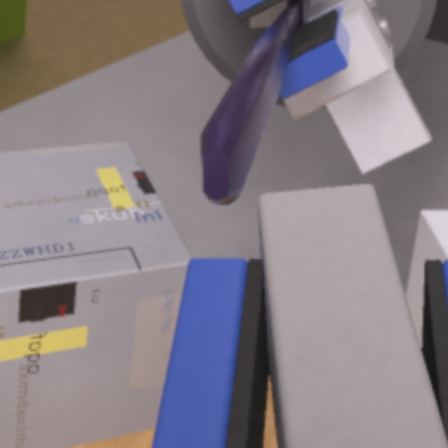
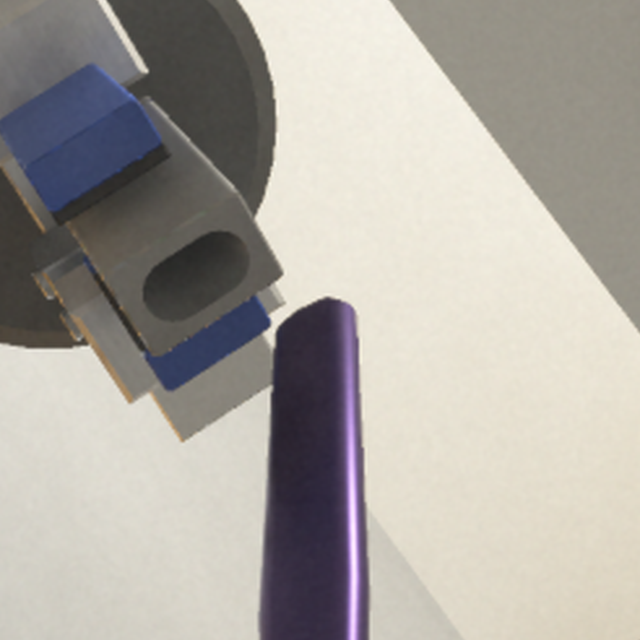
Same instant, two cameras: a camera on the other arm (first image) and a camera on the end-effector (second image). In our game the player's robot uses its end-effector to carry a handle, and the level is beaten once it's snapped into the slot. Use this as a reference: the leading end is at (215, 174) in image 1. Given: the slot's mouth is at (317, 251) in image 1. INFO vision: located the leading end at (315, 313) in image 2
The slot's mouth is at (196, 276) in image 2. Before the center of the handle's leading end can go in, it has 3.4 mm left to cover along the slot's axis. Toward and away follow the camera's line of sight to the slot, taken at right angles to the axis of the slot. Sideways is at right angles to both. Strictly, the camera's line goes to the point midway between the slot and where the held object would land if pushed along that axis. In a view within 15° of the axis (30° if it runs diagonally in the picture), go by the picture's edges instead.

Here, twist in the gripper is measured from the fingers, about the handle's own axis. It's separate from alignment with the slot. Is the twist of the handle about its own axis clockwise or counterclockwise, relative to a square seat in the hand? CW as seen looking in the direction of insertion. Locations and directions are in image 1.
counterclockwise

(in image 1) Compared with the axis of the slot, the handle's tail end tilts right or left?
right

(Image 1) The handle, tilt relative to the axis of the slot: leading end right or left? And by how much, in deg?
9° left

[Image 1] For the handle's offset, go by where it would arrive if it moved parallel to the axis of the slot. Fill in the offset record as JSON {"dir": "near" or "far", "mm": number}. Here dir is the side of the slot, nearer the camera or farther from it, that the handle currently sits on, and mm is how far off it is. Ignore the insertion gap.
{"dir": "near", "mm": 10.5}

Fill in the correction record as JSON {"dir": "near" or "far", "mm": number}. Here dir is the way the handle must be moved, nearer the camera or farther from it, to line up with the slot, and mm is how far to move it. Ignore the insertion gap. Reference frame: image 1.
{"dir": "far", "mm": 10.5}

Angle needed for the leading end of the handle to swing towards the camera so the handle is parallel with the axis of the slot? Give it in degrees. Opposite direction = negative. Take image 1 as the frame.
-20
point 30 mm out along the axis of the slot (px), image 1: (290, 108)
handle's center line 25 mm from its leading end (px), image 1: (243, 116)
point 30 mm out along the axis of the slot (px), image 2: (285, 390)
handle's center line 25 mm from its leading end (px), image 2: (315, 415)
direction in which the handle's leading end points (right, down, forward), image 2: [0.02, -0.42, 0.91]
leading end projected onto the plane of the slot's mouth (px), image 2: (305, 301)
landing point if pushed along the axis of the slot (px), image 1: (217, 193)
